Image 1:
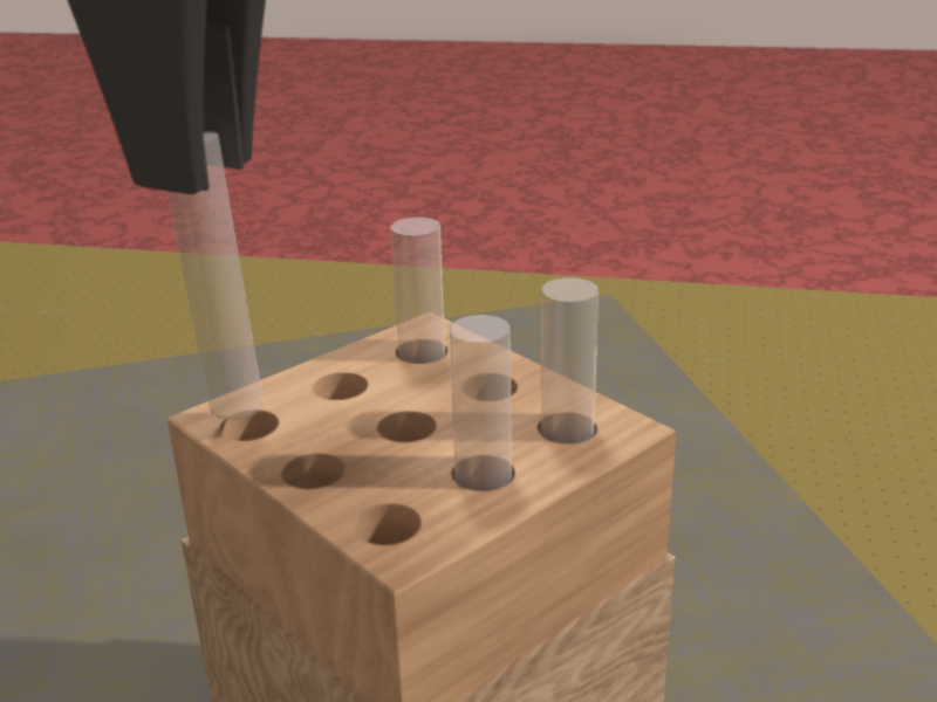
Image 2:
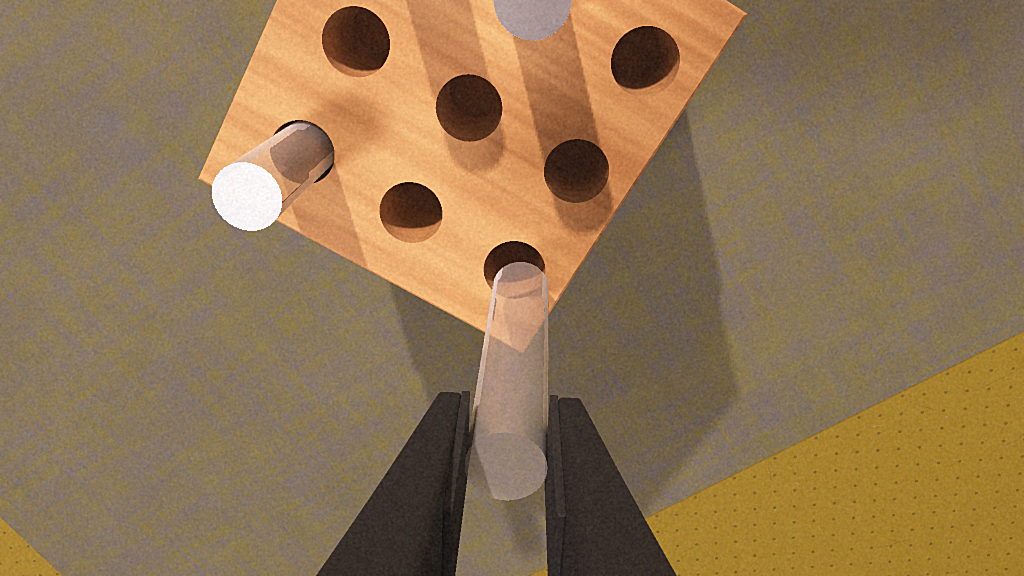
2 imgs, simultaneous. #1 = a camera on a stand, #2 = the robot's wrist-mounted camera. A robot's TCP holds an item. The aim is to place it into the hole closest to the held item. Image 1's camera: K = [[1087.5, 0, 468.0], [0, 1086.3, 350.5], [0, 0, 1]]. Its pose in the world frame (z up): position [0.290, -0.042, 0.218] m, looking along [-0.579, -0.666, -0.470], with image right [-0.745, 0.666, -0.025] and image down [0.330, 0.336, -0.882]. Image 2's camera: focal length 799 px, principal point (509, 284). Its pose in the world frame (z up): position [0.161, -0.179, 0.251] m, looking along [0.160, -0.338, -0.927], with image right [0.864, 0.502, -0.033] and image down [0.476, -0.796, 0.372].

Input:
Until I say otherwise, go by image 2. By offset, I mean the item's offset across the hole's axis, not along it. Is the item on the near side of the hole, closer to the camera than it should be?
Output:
No
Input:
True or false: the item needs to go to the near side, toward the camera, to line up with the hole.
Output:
True
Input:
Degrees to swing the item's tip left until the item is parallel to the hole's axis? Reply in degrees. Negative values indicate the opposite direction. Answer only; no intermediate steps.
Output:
1
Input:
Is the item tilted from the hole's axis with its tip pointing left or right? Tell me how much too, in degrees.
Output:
right, 1°
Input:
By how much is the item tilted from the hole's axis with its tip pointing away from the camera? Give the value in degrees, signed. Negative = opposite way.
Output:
-3
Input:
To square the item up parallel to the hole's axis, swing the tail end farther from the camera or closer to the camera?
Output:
closer
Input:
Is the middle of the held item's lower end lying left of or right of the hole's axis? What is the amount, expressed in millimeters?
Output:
right, 1.6 mm
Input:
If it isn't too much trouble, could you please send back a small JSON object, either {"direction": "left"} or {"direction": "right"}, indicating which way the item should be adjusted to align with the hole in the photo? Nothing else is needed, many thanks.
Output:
{"direction": "left"}
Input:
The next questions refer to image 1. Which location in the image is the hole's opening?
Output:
(249, 425)
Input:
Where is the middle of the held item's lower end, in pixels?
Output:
(237, 408)
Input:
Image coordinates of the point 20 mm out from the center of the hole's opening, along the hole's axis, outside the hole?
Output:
(238, 347)
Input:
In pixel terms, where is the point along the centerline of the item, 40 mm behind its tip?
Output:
(206, 242)
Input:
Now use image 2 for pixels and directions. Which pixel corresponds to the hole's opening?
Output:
(514, 270)
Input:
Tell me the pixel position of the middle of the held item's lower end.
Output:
(521, 285)
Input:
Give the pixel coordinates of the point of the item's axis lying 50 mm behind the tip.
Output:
(509, 418)
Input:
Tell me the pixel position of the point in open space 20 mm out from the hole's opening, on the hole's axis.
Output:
(511, 306)
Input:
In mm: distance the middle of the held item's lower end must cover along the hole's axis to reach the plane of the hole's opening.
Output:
5.1 mm
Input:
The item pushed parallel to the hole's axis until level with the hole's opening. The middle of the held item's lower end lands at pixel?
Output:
(521, 276)
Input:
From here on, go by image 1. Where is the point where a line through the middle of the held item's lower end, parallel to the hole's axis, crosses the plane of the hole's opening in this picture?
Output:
(240, 427)
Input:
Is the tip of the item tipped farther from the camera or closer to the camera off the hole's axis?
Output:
closer
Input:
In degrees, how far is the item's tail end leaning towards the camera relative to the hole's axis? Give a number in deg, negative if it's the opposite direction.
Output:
-2
